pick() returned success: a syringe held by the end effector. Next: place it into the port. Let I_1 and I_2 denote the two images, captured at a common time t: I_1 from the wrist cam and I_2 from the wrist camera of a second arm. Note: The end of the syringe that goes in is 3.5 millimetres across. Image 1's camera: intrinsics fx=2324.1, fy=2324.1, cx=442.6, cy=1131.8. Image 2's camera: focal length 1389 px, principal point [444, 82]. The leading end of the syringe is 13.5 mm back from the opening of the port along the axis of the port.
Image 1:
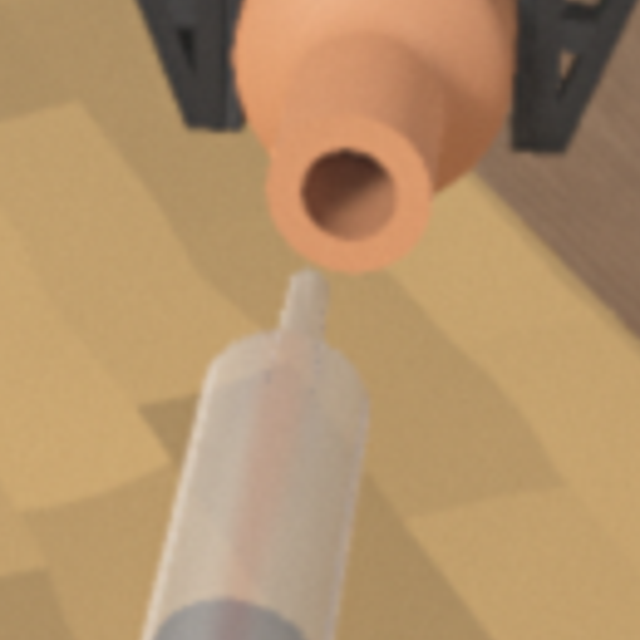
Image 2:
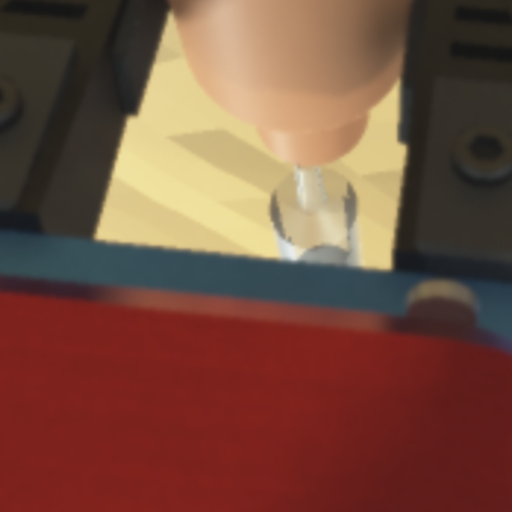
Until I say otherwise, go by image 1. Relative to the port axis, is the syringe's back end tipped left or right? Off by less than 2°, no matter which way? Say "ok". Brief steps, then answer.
Tip at [310, 287]
30 mm back along its center line: [261, 531]
If it were straight, that would be at [260, 531]
The difference has a component of 0.8 px right
At about 15.52 px/mm, that's 0.8 / 15.52 = 0.1 mm
Its back end leans asin(0.1 / 30) = 0° that way
Final answer: ok
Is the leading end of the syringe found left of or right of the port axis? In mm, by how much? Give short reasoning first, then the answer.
Tip at [310, 287], port at [349, 195]
Gap along the axis ≈ 13.5 mm
Pushed straight in, it lands at [329, 194]
Its miss has a component of 19.7 px left
Scale that way ≈ 13.1 px/mm
Offset = 19.7 / 13.1 = 1.5 mm
Final answer: 1.5 mm left
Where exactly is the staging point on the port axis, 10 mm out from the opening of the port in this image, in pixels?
[336, 263]
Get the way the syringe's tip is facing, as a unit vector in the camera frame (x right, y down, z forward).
[0.07, -0.76, 0.64]
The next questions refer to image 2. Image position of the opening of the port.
[311, 113]
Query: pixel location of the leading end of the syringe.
[305, 159]
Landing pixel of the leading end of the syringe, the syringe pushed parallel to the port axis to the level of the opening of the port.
[298, 111]
